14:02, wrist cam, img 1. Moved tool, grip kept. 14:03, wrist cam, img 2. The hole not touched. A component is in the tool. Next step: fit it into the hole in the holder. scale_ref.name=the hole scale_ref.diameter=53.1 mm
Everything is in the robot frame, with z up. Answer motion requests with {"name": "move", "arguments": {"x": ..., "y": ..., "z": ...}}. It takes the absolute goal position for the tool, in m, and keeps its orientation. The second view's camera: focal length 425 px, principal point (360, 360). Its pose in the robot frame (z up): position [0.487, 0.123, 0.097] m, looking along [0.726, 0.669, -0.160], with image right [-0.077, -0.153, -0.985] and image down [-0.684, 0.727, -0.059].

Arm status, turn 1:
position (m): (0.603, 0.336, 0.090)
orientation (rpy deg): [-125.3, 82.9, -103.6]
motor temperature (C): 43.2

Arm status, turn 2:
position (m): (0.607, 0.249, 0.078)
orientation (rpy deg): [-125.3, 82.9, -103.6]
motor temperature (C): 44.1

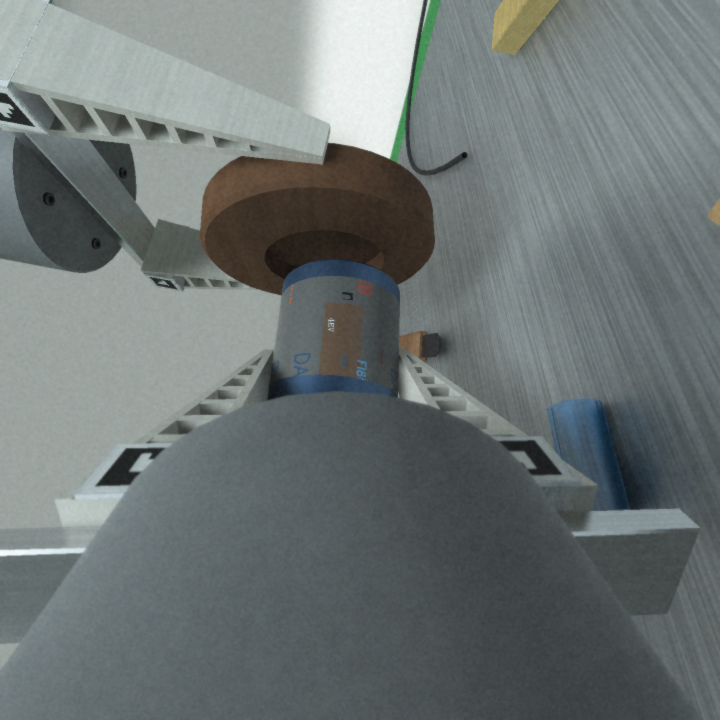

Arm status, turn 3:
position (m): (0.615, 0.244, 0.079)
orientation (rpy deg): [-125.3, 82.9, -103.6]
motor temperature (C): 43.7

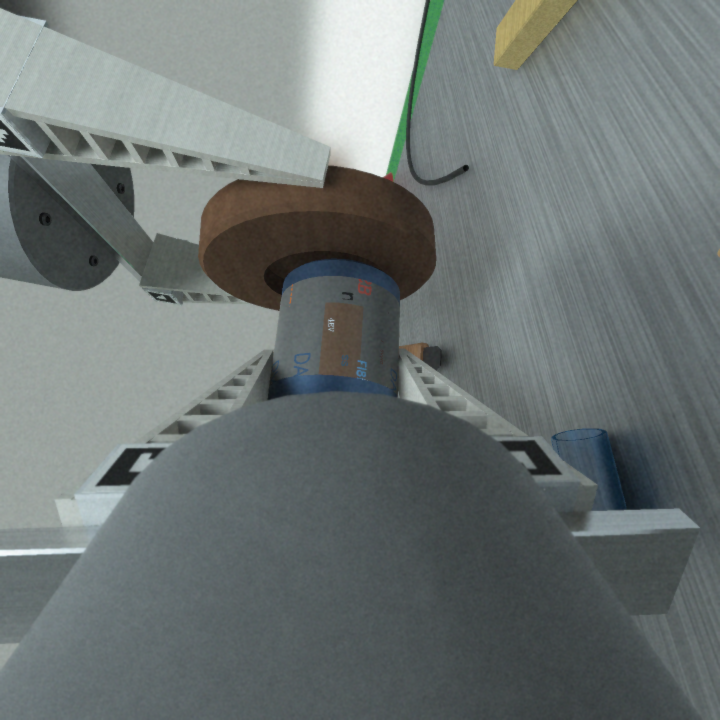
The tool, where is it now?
(0.615, 0.244, 0.079)
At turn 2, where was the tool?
(0.607, 0.249, 0.078)
